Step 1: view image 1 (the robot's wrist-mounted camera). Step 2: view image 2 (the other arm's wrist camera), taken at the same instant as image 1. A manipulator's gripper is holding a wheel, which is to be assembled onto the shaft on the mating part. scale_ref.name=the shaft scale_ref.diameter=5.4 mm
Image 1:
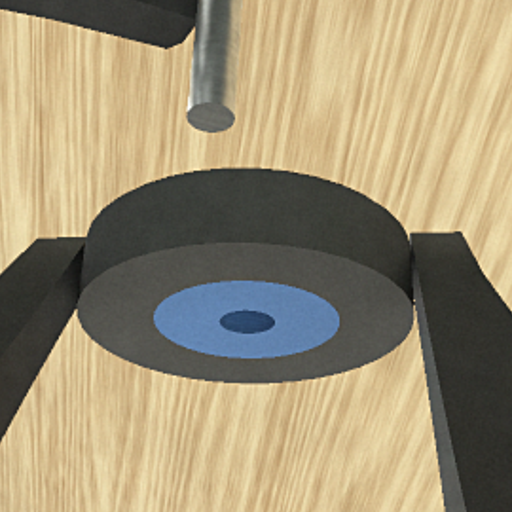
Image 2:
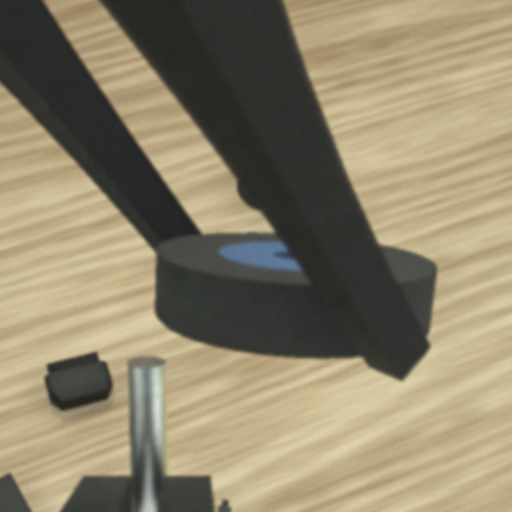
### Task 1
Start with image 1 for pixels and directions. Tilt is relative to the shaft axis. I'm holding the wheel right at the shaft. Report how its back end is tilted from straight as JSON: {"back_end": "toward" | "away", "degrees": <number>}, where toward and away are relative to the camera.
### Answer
{"back_end": "away", "degrees": 3.1}

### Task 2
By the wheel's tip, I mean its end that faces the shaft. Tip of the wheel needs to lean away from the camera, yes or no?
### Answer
Yes

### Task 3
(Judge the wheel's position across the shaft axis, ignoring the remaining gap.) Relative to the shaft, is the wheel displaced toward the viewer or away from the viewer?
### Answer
Away from the viewer

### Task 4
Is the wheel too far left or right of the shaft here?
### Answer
right

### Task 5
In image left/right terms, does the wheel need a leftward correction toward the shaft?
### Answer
Yes

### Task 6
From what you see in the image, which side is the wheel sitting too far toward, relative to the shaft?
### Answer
The right
